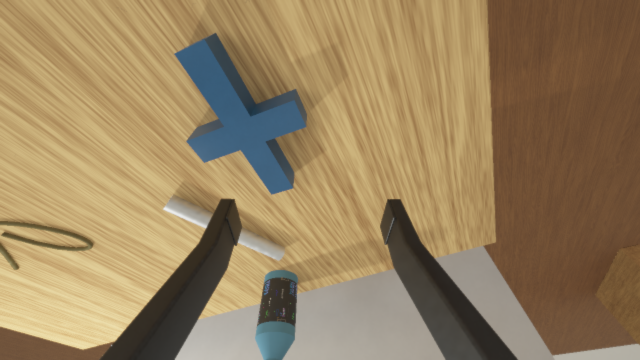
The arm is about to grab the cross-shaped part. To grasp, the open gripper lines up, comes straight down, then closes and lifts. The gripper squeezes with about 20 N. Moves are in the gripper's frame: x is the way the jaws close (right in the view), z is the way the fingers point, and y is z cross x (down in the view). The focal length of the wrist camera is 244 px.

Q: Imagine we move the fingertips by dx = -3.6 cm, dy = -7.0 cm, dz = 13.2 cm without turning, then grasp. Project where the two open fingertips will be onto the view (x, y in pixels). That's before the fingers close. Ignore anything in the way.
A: [215, 33] and [320, 36]

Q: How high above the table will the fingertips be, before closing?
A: 1.4 cm

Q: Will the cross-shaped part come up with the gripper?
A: No.
